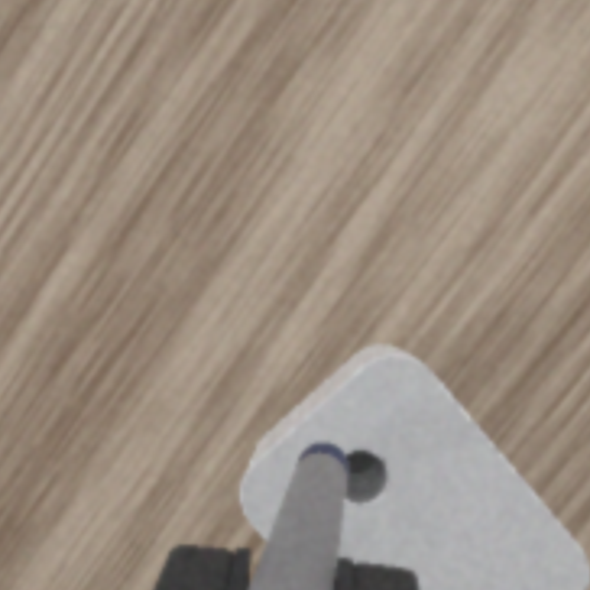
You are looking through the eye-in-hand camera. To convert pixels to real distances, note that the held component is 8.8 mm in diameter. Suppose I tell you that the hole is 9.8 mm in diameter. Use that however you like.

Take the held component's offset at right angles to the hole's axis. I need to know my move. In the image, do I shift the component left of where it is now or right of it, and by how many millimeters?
Right of it, 6.9 mm
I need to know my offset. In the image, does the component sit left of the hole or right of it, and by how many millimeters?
Left of it, 6.9 mm
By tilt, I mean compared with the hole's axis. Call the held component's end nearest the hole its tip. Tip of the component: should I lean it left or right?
Left.
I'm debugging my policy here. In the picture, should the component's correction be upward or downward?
Downward
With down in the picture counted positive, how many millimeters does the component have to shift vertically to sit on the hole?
3.9 mm
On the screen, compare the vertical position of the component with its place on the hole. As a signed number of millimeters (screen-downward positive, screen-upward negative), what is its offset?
-3.9 mm
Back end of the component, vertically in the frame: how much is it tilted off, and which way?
2°, down
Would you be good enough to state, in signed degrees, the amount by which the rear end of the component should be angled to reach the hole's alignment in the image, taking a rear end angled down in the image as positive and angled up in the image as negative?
-2°
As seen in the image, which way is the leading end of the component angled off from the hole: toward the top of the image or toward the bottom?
top
